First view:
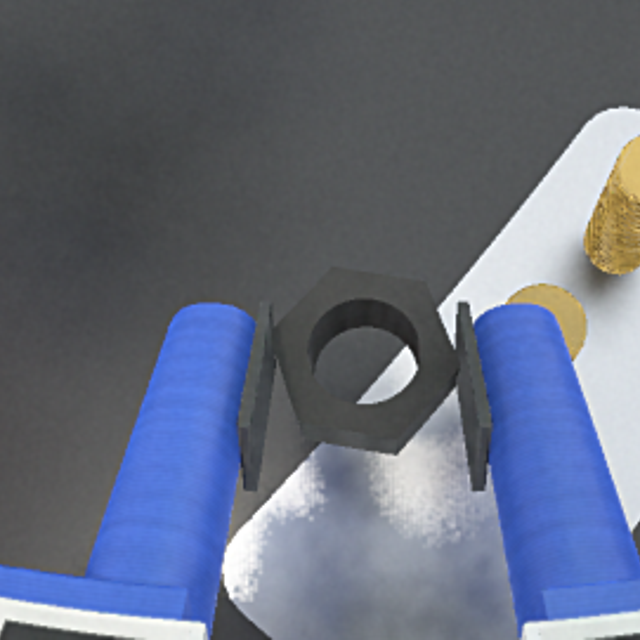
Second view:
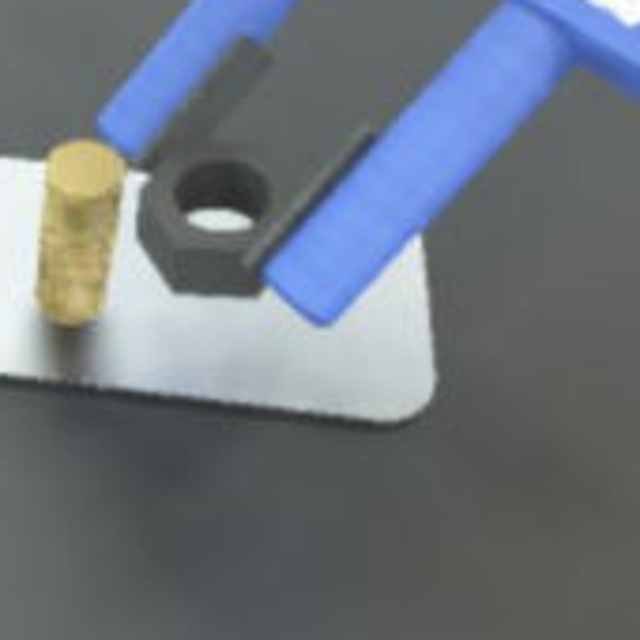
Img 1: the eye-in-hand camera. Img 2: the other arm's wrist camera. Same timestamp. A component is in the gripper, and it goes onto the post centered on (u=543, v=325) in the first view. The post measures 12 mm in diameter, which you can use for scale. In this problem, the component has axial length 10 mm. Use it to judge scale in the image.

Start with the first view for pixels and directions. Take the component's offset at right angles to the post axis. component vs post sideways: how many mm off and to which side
22 mm, left

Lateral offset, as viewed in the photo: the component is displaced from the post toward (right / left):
Left

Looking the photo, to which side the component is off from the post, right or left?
Left

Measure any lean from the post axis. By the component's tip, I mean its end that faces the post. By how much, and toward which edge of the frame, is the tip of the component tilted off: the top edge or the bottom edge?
5° toward the bottom edge

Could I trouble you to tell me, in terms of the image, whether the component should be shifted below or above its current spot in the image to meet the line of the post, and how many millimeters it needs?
Above, 6 mm

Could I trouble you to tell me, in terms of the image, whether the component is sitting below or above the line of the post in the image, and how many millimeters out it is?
Below, 6 mm

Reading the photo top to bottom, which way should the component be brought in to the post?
Toward the top
